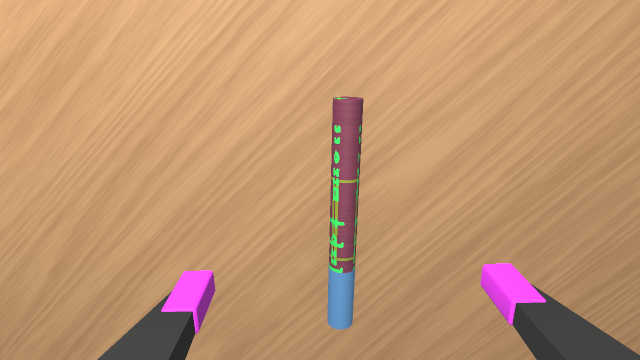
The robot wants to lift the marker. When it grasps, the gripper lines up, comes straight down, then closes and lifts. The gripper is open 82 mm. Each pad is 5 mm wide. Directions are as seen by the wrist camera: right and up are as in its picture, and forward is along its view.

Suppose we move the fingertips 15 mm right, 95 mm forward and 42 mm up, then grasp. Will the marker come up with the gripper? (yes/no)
yes

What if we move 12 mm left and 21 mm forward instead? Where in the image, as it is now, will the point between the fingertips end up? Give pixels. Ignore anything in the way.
(312, 263)

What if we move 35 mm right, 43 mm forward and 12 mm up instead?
(424, 223)
